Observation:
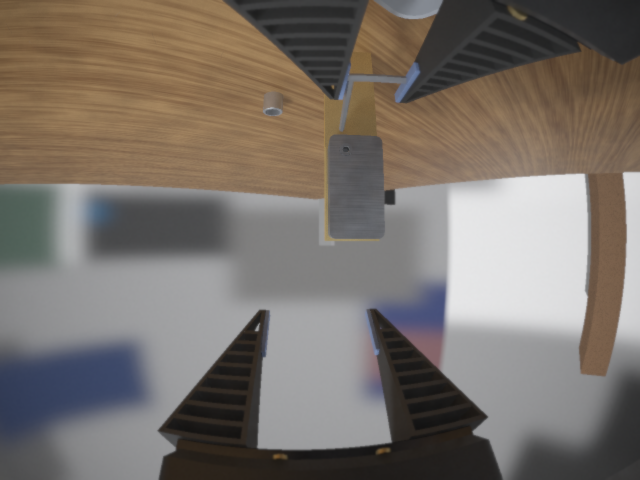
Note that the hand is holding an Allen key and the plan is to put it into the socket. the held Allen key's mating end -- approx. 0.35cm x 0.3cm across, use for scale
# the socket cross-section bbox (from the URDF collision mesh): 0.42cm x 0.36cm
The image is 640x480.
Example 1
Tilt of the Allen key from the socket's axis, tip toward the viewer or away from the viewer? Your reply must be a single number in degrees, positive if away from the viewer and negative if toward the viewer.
3
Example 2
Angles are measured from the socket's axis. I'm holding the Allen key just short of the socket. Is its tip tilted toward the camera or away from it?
Away from the camera.
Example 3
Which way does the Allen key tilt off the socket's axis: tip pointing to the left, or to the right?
Right
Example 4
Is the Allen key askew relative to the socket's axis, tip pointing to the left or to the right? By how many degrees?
Right, 2°
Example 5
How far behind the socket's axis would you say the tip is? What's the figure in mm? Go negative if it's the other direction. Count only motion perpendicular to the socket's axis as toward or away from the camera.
11.6
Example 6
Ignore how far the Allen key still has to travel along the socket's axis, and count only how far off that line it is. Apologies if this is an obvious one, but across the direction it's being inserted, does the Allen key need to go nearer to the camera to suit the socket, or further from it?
nearer
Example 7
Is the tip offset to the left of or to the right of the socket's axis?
Left
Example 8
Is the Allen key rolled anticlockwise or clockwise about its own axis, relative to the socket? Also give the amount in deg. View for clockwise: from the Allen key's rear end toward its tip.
Hard to tell from this view: probably between 22° clockwise and 25° anticlockwise. A closer look or another angle would help.
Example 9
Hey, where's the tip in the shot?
(341, 129)
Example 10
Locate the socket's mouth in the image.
(346, 149)
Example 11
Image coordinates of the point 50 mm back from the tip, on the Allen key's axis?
(347, 95)
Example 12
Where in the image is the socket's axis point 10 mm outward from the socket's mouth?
(348, 144)
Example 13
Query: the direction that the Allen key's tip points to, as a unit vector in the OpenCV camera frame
[0.01, -0.05, 1.00]
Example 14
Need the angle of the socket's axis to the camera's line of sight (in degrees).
19°
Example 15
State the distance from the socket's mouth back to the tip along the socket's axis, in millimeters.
1.5 mm
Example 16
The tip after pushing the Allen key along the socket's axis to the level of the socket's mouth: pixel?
(341, 130)
